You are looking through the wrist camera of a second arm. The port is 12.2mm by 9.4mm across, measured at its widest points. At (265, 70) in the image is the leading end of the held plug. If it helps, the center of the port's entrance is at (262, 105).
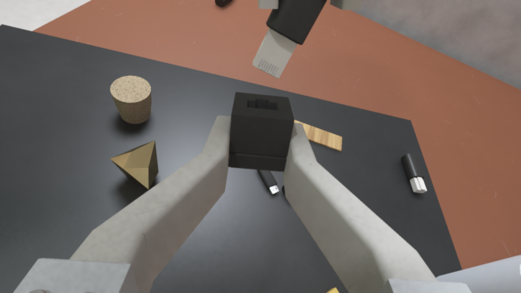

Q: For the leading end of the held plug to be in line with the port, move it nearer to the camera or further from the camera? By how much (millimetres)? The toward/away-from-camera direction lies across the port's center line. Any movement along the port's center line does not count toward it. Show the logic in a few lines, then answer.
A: Tip at (265, 70), port at (262, 105)
Gap along the axis ≈ 11.0 mm
Pushed straight in, it lands at (262, 96)
Its miss has a component of 8.5 px further from the camera
Scale that way ≈ 0.93 px/mm
Offset = 8.5 / 0.93 = 9.1 mm
Final answer: 9.1 mm nearer
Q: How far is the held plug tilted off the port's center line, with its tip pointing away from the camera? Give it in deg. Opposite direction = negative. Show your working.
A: If it were straight, the held plug would be seen about 74° from end-on
It's seen about 81° from end-on
Its back end leans 81 - 74 = 7° further from the camera, so its tip points nearer to the camera
Final answer: -7
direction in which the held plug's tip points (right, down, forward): [-0.46, 0.79, 0.40]
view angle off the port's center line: 67 deg
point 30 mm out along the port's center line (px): (272, 22)
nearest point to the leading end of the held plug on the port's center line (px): (266, 77)
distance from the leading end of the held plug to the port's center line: 9.1 mm
